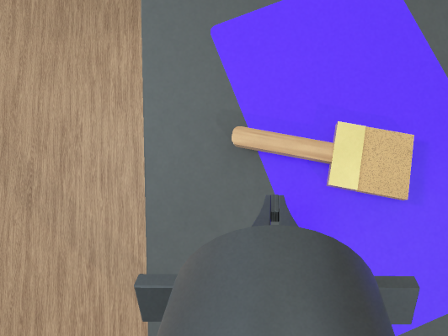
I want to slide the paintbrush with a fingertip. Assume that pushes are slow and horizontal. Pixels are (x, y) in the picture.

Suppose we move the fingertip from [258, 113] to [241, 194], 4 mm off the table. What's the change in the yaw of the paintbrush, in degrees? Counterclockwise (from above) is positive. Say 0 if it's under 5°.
36
